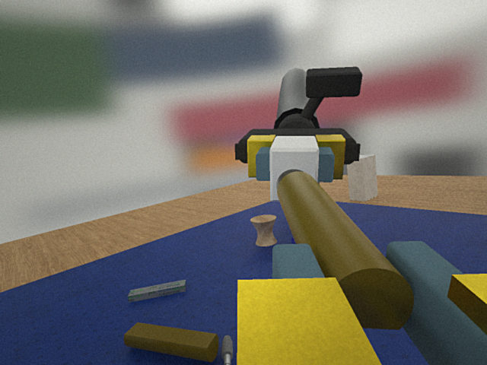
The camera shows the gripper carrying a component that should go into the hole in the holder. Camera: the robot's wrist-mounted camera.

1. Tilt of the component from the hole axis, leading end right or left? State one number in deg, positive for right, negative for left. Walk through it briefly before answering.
Leading end at (297, 191)
50 mm back along its center line: (319, 226)
If it were straight, that would be at (296, 229)
The difference has a component of 22.3 px right
At about 2.28 px/mm, that's 22.3 / 2.28 = 9.8 mm
Its tail end leans asin(9.8 / 50) = 11° that way, so its leading end points left
Final answer: -11
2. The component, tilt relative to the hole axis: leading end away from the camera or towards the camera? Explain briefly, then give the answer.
Leading end at (297, 191)
50 mm back along its center line: (319, 226)
If it were straight, that would be at (296, 229)
The difference has a component of 3.0 px towards the camera
At about 2.0 px/mm, that's 3.0 / 2.0 = 1.5 mm
Its tail end leans asin(1.5 / 50) = 2° that way, so its leading end points away from the camera
Final answer: away
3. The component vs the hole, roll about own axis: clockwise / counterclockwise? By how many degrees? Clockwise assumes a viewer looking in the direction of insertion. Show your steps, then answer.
Across its leading end, its midline runs from (277, 189) to (317, 192)
Matched to the hole, that would run from (277, 191) to (317, 190)
So it's rolled about 6° clockwise
Final answer: 6 deg clockwise
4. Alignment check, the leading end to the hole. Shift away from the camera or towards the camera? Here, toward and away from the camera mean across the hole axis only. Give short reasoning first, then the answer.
Leading end at (297, 191), hole at (293, 186)
Gap along the axis ≈ 30.4 mm
Pushed straight in, it lands at (297, 176)
Its miss has a component of 9.8 px towards the camera
Scale that way ≈ 1.32 px/mm
Offset = 9.8 / 1.32 = 7.4 mm
Final answer: away
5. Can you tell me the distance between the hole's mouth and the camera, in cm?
21.1 cm
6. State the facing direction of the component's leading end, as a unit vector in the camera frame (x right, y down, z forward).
[-0.02, -0.29, 0.96]
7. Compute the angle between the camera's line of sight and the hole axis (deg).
19
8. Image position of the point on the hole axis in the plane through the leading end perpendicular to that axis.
(293, 202)
